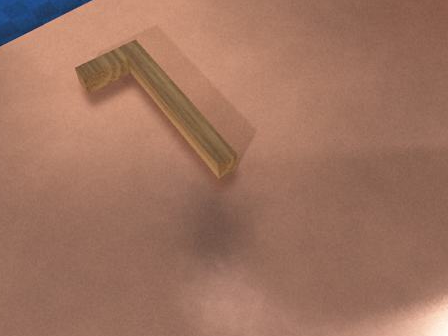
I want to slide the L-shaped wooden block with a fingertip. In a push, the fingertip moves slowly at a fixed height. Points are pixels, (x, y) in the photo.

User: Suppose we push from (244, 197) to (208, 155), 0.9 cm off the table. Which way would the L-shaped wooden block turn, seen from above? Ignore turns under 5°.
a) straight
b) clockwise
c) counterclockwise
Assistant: a
